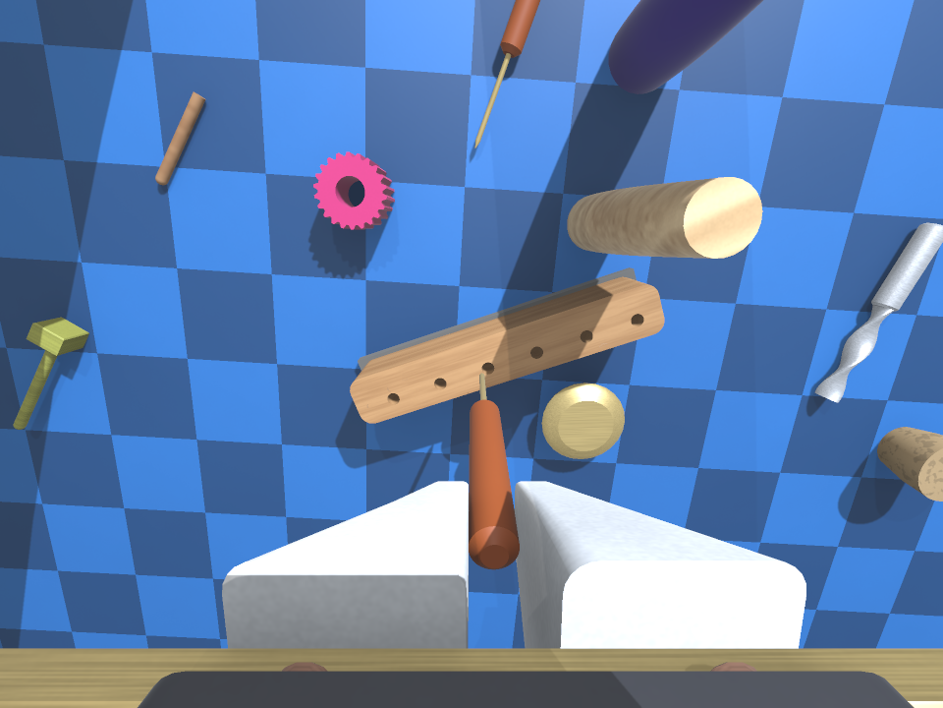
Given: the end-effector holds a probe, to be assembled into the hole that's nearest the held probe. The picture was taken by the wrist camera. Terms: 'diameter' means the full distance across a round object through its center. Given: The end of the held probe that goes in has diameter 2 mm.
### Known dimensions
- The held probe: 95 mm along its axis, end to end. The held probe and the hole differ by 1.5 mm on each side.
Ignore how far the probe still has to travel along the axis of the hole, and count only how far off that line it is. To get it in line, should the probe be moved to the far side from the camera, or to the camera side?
To the far side from the camera, 1.4 mm.
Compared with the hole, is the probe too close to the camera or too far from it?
Too close
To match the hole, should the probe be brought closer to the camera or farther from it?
Farther
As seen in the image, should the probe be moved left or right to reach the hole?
Right
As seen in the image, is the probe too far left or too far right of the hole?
Too far left
